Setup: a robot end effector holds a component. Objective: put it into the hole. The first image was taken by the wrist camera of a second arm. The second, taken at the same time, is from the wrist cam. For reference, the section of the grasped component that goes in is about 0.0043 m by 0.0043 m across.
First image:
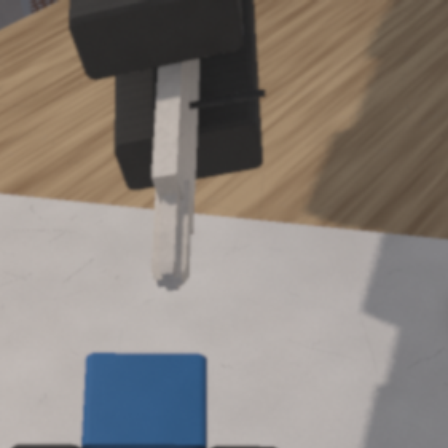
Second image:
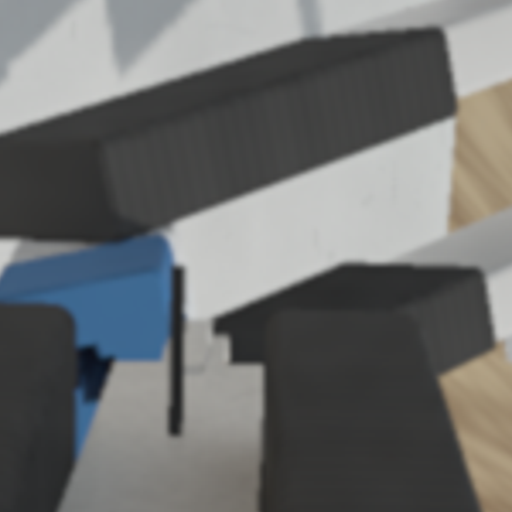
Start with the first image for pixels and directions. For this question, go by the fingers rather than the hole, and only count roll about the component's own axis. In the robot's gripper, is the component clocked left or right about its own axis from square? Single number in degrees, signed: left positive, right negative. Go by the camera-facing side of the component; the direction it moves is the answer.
0

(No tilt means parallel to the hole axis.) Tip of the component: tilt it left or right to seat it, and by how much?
Right by 2°

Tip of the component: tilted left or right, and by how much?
Left by 2°

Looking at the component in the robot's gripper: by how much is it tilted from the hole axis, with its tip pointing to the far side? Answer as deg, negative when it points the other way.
-1

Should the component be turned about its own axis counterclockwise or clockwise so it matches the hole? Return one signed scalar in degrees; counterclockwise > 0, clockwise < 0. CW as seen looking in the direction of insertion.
+13

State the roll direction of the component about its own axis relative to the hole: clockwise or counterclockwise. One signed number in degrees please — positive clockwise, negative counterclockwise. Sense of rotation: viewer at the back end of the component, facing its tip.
+13

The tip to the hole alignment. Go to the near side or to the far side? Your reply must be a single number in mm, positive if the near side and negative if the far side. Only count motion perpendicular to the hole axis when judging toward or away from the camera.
-10

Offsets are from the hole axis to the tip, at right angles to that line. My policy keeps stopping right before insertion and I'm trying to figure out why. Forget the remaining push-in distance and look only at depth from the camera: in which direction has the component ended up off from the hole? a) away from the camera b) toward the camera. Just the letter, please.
b
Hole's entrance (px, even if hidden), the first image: [147, 384]
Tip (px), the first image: [169, 282]
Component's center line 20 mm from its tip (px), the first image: [175, 155]
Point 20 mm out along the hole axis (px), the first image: [150, 256]
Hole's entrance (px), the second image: [89, 373]
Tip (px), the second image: [199, 344]
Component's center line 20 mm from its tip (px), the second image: [183, 420]
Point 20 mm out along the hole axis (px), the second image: [62, 455]
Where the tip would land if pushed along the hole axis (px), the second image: [203, 316]
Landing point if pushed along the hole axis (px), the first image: [169, 339]
